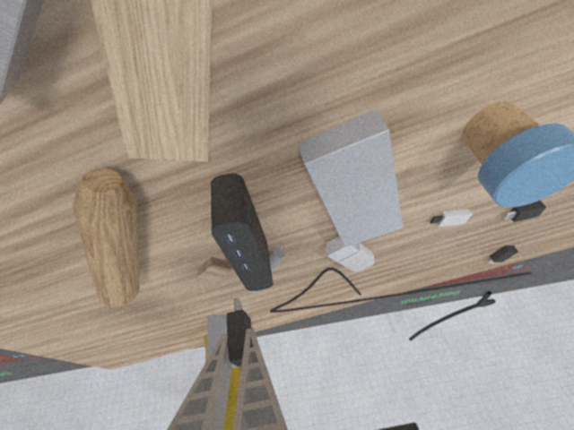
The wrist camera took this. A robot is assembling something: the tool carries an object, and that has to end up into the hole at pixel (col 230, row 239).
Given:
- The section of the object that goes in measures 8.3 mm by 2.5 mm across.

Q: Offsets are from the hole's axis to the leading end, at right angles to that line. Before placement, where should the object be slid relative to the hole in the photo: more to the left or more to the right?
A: It should be slid more to the left.

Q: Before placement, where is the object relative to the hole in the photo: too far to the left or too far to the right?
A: It's too far to the right.

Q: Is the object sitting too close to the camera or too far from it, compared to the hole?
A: Too far

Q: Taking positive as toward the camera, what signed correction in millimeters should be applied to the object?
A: +6.7 mm

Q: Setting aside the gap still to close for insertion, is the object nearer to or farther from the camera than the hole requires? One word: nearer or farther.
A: farther
